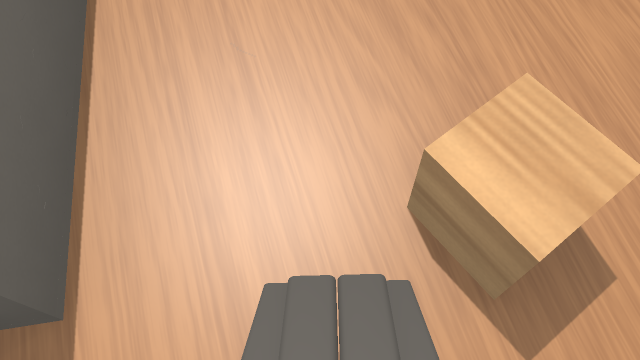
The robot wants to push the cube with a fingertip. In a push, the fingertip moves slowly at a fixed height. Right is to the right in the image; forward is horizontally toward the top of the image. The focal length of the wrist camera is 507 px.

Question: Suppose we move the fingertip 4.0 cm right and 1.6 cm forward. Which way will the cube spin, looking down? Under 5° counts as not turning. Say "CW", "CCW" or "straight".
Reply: CCW

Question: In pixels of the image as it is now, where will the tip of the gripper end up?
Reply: [573, 224]
